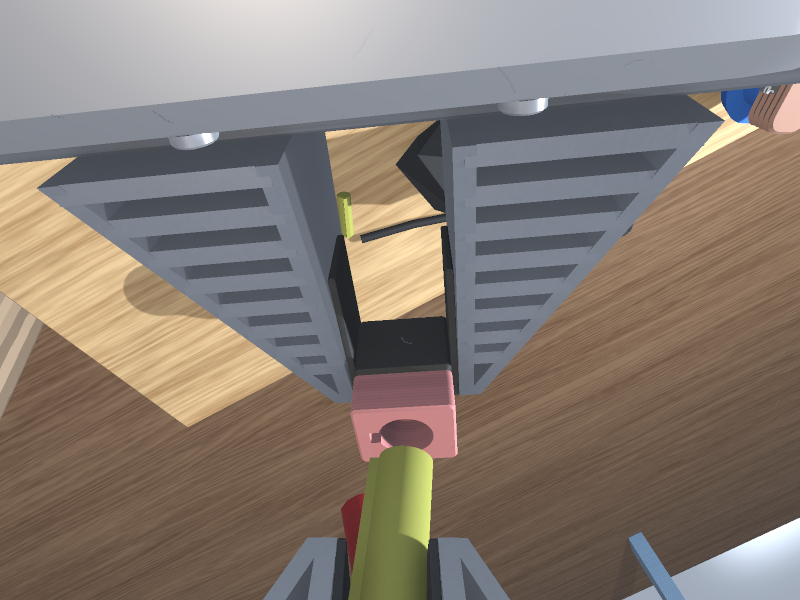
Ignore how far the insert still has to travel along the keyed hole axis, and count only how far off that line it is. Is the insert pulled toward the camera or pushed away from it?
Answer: pushed

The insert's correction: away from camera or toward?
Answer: Toward the camera.

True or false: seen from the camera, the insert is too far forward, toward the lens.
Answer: False

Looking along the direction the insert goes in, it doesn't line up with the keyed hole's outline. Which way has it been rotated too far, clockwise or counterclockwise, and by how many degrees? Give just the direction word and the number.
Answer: counterclockwise 6

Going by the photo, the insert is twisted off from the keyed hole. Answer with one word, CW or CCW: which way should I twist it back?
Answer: CW

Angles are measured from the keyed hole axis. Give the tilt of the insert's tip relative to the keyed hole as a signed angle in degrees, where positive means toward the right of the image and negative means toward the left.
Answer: +5°

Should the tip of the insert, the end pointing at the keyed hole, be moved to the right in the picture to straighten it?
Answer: No

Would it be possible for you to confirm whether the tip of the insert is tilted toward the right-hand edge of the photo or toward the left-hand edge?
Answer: It is tilted toward the right-hand edge.

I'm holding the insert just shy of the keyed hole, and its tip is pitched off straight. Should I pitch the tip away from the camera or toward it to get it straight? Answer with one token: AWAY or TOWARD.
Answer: AWAY

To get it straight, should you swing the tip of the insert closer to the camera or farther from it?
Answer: farther
